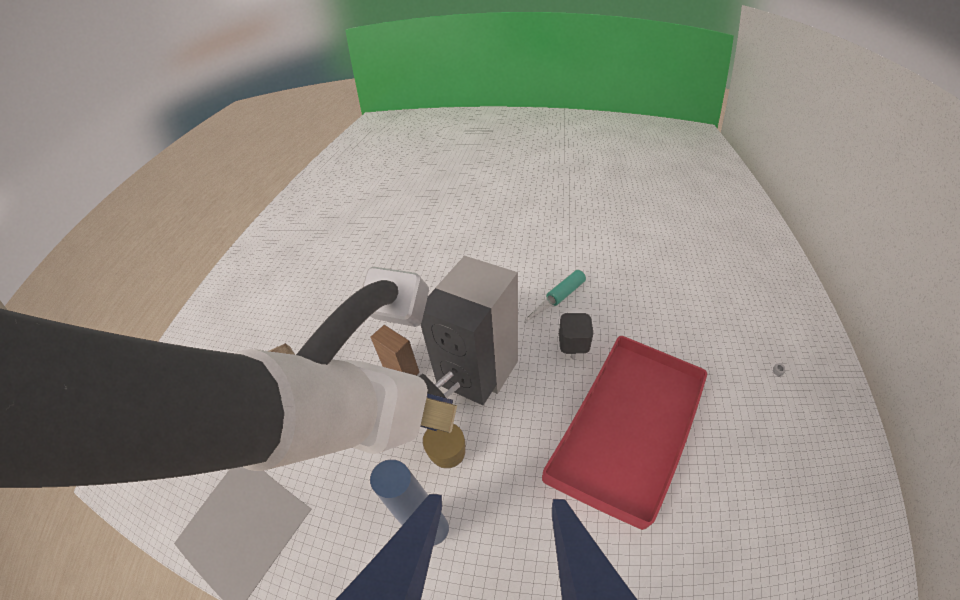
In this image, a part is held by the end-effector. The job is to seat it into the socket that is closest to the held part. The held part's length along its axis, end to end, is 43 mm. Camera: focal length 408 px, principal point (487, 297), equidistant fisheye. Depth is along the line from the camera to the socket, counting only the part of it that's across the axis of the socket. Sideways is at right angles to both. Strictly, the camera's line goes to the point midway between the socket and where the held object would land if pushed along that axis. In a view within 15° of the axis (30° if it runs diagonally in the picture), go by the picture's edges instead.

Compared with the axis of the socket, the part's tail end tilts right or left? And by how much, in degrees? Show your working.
Leading end at (453, 376)
20 mm back along its center line: (435, 391)
If it were straight, that would be at (440, 394)
The difference has a component of 5.6 px left
At about 1.23 px/mm, that's 5.6 / 1.23 = 4.6 mm
Its tail end leans asin(4.6 / 20) = 13° that way, so its leading end points right
Final answer: left, 13°

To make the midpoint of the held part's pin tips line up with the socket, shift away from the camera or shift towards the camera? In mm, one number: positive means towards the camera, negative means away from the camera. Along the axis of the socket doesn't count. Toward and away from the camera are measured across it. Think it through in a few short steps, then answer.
Leading end at (453, 376), socket at (455, 374)
Gap along the axis ≈ 3.2 mm
Pushed straight in, it lands at (455, 373)
Its miss has a component of 0.4 px towards the camera
Scale that way ≈ 0.51 px/mm
Offset = 0.4 / 0.51 = 0.8 mm
Final answer: -0.8

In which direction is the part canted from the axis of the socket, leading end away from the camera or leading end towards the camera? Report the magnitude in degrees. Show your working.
If it were straight, the part would be seen about 65° from end-on
It's seen about 79° from end-on
Its tail end leans 79 - 65 = 14° away from the camera, so its leading end points towards the camera
Final answer: towards, 14°

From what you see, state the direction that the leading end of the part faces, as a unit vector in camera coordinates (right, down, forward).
[0.72, -0.59, 0.37]

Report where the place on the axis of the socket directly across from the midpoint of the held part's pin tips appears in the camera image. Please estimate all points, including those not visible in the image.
(453, 377)
